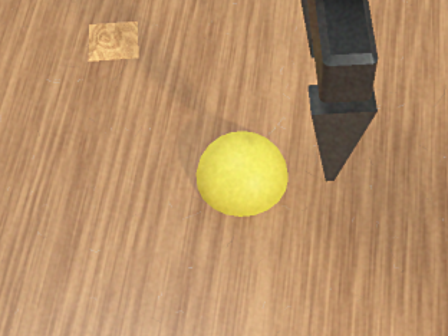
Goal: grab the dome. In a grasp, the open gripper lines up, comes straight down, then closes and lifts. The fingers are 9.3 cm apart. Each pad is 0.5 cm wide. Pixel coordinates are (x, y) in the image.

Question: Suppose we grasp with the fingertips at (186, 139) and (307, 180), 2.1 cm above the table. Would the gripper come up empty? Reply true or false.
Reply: true
